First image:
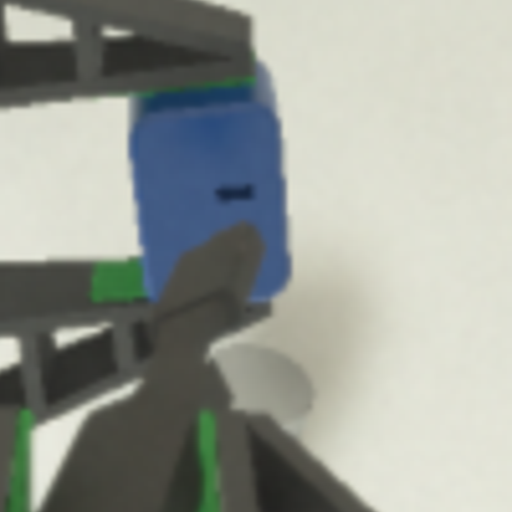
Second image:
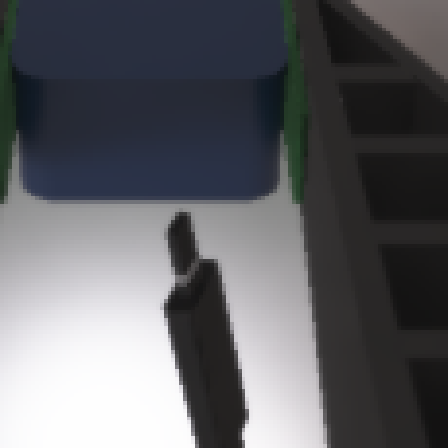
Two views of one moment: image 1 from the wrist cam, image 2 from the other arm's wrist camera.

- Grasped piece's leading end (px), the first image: (230, 232)
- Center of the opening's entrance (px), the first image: (235, 193)
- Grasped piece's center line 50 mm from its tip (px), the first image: (168, 383)
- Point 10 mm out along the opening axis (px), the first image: (239, 229)
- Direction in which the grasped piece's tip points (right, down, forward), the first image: [0.18, -0.41, 0.89]
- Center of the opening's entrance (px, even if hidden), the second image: (170, 130)
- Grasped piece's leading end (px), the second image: (177, 222)
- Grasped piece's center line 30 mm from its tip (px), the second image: (221, 424)
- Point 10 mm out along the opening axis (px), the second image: (170, 201)
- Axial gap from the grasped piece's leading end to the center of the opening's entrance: 12.2 mm
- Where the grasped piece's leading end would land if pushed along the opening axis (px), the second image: (178, 136)
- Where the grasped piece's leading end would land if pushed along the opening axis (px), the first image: (226, 188)

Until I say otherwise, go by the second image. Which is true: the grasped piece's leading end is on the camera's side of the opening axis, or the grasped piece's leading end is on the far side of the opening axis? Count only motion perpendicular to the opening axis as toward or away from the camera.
Camera's side

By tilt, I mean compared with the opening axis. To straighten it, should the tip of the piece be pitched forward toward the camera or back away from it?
The tip should be pitched forward toward the camera.

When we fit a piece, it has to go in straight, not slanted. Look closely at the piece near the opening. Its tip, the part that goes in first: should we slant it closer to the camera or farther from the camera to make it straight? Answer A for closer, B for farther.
A

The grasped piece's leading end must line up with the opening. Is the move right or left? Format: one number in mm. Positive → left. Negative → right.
0.8

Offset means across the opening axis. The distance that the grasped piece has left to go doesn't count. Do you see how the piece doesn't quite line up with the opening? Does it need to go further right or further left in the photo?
It needs to go further left.

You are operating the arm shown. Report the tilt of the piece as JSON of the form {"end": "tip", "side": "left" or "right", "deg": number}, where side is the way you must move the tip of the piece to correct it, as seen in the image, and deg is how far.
{"end": "tip", "side": "right", "deg": 10.8}

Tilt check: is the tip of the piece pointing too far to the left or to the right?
left

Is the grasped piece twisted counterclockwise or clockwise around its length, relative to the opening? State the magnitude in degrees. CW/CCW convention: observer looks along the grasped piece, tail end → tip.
Hard to tell from this view: probably between 8.0° counterclockwise and 42.0° counterclockwise. A closer look or another angle would help.
